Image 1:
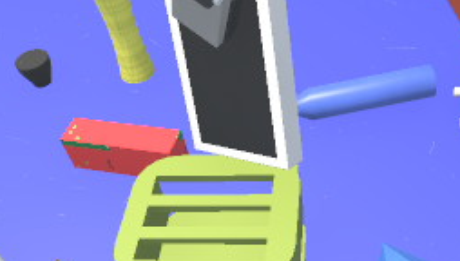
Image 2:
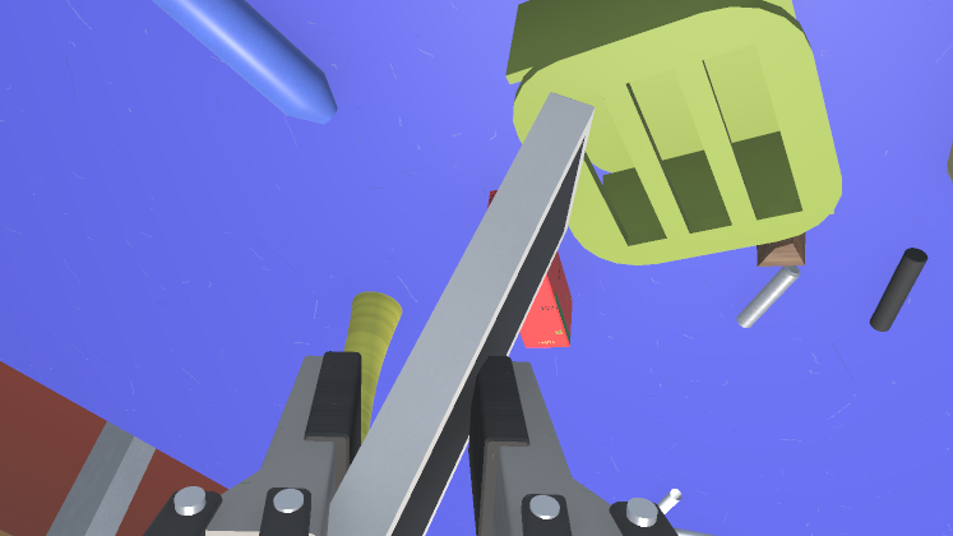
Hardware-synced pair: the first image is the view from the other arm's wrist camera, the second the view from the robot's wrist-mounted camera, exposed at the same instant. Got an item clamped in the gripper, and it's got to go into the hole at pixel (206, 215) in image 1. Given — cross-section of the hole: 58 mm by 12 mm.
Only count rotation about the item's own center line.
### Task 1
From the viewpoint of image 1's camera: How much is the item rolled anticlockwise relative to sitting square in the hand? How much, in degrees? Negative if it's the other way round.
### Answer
+5

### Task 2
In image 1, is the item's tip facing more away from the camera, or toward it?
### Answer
Away

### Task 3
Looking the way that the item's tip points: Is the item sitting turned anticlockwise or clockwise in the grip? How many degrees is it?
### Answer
5° anticlockwise

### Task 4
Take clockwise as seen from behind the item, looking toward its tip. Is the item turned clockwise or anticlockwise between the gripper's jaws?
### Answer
Anticlockwise
